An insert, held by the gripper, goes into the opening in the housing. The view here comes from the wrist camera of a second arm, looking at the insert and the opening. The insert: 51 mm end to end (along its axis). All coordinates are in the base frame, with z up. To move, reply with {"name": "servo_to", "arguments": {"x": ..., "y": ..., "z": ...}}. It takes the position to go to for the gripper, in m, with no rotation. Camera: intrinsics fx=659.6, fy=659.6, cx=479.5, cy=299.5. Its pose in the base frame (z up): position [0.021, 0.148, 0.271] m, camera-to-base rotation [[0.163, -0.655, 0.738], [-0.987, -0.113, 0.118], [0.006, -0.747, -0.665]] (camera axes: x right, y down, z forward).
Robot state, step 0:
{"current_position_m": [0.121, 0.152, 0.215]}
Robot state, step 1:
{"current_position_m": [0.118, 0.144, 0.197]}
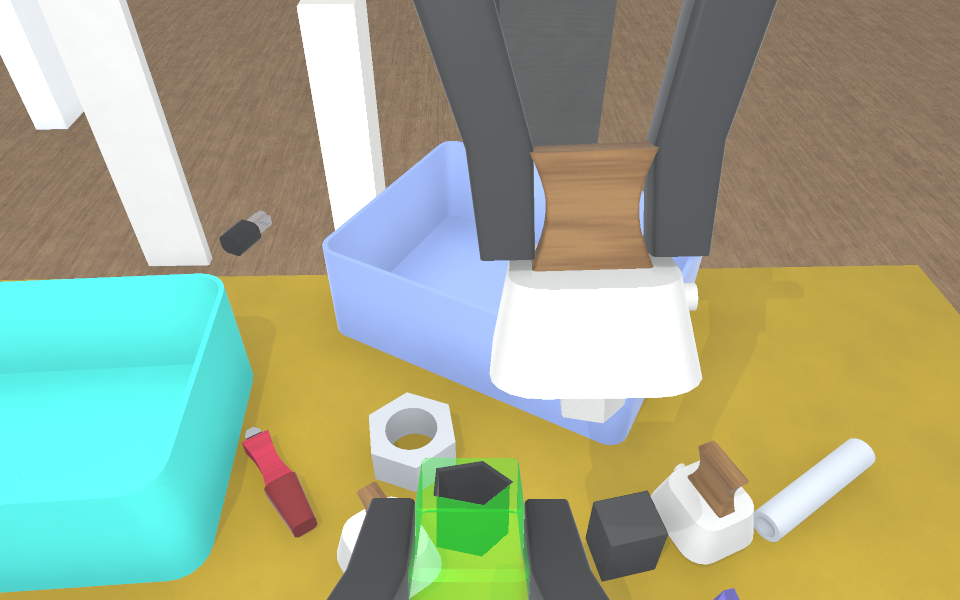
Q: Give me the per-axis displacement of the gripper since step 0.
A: [-0.003, -0.008, -0.018]
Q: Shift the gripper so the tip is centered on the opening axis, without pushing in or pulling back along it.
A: {"name": "servo_to", "arguments": {"x": 0.112, "y": 0.167, "z": 0.198}}
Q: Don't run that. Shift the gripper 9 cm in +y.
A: {"name": "servo_to", "arguments": {"x": 0.118, "y": 0.234, "z": 0.197}}
